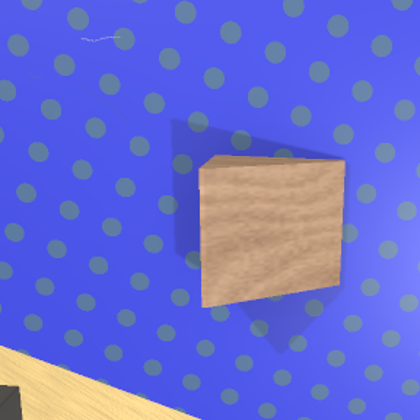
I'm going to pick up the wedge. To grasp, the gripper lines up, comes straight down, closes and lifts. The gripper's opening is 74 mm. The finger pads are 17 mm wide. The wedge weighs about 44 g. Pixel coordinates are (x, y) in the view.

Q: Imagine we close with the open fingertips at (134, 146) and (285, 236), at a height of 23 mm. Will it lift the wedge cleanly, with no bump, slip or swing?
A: No
